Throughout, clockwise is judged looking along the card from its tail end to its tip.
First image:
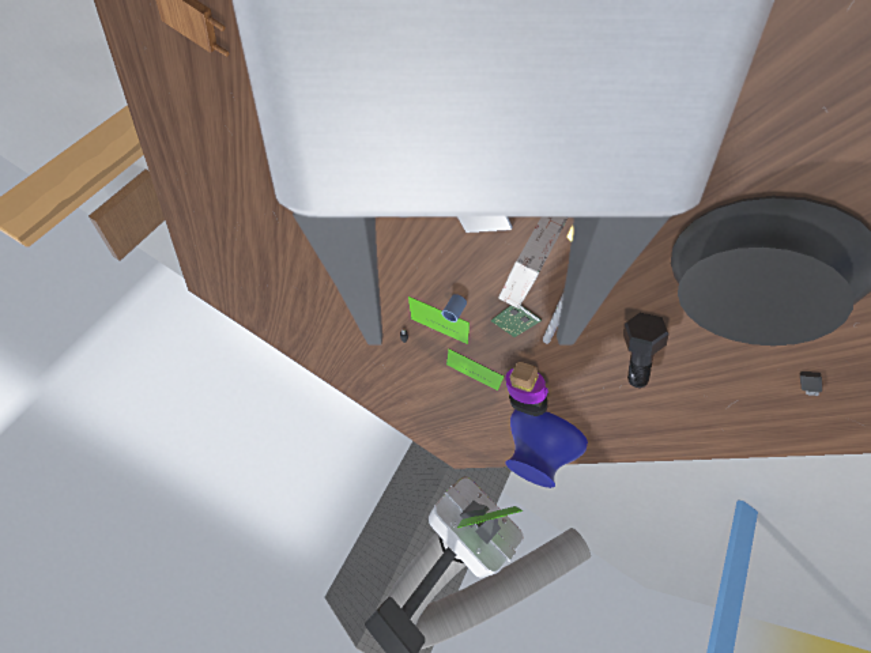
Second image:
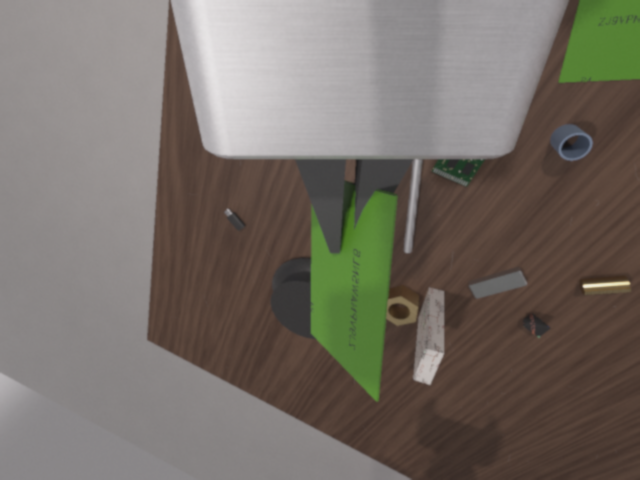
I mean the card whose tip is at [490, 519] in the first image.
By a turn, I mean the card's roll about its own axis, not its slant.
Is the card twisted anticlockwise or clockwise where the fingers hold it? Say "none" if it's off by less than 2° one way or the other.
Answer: anticlockwise
